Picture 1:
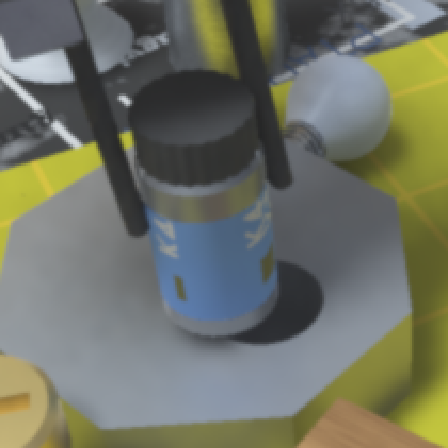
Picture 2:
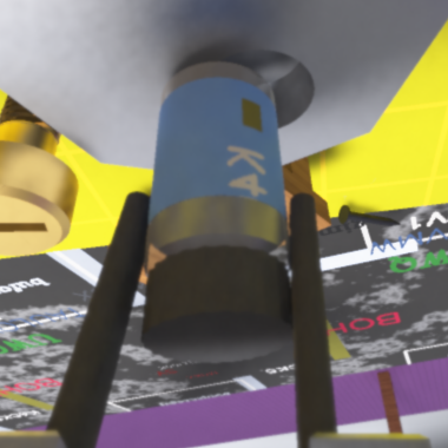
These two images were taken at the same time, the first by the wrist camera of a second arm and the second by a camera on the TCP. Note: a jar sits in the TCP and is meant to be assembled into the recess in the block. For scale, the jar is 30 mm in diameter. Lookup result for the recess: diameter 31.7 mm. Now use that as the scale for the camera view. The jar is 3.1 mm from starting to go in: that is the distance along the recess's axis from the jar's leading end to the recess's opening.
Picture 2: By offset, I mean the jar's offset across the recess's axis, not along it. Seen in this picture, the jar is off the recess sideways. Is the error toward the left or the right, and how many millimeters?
Toward the left, 10.8 mm
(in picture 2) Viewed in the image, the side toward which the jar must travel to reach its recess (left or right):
Right
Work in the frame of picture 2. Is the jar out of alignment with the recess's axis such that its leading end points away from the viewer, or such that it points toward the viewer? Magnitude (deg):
0°
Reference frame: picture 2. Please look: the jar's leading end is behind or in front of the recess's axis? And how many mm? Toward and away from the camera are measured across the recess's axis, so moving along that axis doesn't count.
2.0 mm in front
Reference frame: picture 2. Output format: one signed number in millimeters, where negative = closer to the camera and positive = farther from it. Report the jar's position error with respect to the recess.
-2.0
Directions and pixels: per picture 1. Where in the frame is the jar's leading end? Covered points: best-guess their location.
[222, 298]
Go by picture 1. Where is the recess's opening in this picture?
[264, 300]
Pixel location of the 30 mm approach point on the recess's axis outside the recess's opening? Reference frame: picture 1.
[254, 217]
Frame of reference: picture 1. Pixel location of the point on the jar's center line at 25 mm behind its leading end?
[210, 229]
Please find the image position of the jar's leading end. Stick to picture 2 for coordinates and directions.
[218, 99]
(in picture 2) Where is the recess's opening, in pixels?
[257, 94]
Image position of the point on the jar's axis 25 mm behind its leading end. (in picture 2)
[218, 174]
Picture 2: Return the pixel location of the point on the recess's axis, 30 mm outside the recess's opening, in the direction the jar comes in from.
[265, 183]
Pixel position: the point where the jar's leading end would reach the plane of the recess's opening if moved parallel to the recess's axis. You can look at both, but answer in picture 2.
[218, 91]
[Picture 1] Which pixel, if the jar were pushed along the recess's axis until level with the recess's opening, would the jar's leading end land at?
[223, 306]
